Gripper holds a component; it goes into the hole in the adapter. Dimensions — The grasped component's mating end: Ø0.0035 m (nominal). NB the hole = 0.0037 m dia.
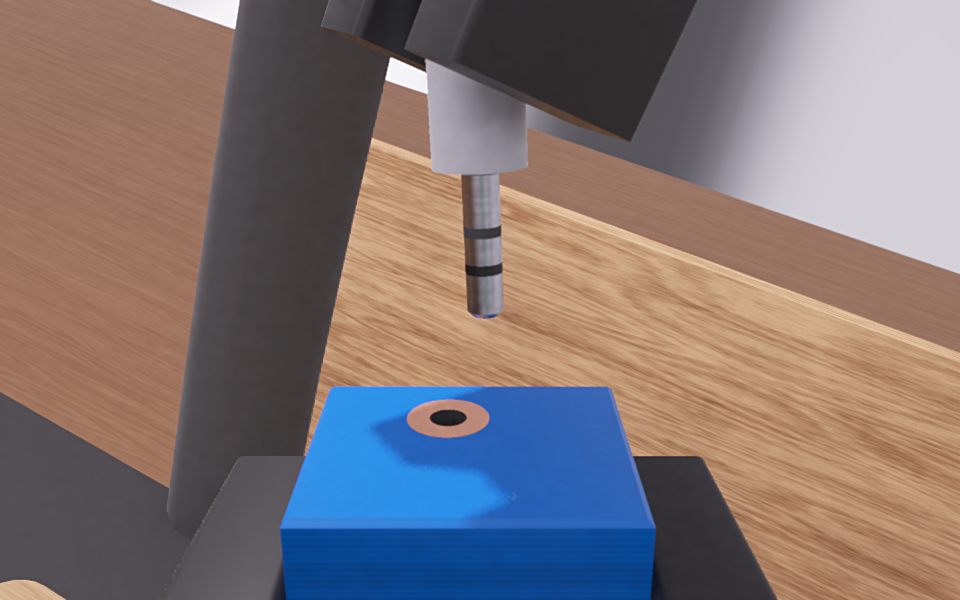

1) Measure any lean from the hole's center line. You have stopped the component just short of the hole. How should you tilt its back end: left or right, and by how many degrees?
Right, 2.3°

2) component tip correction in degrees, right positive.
-2.3

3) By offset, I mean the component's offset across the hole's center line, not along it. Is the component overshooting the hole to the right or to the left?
right

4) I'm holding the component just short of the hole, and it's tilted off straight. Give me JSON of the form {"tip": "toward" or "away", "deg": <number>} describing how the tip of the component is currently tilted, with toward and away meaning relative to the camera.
{"tip": "toward", "deg": 3.7}

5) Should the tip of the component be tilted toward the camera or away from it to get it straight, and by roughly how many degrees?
Away from the camera, 3.7°

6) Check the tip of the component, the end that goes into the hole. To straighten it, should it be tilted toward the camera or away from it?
Away from it
